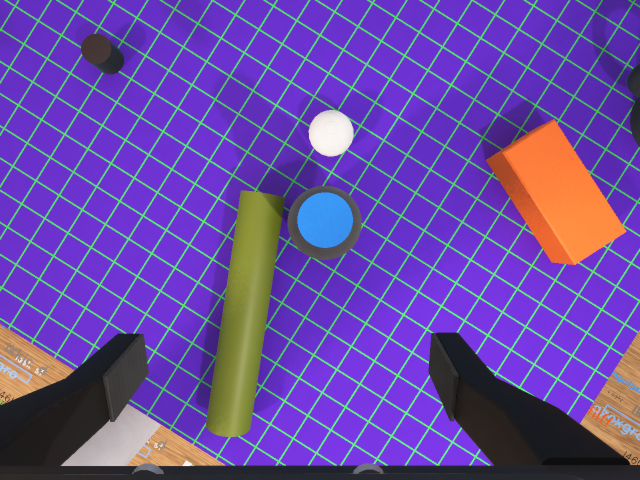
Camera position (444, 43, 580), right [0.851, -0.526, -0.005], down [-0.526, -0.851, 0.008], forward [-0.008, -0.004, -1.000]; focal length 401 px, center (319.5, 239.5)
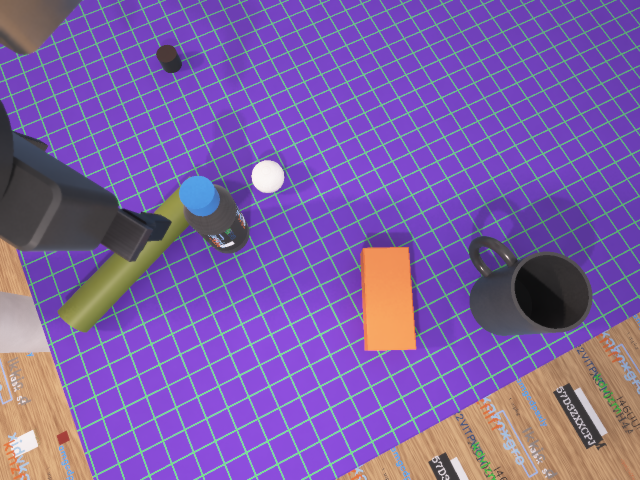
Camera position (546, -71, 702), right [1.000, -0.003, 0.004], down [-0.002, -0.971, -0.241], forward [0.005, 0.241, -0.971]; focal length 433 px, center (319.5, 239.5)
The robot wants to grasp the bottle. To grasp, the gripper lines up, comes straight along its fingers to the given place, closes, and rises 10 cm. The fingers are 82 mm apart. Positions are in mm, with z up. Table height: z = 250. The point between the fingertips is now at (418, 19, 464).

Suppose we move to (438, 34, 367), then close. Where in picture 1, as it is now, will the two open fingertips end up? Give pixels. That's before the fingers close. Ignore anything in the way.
(242, 256) and (397, 255)

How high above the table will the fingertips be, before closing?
117 mm

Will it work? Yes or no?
No
